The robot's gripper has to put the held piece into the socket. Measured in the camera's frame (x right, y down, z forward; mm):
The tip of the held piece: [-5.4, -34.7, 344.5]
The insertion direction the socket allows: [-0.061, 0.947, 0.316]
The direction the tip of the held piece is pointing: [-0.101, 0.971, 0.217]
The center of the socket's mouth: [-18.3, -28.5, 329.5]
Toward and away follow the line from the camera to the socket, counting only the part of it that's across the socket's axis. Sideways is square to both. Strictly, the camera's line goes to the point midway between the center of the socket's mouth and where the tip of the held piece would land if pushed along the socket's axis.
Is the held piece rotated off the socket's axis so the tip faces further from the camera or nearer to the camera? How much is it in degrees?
Nearer, 6 degrees
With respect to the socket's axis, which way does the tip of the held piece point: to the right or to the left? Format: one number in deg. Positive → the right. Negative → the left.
-2
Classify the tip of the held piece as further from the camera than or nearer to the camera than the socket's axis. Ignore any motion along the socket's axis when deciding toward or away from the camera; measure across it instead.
Further
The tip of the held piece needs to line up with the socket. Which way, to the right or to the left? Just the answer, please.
Left
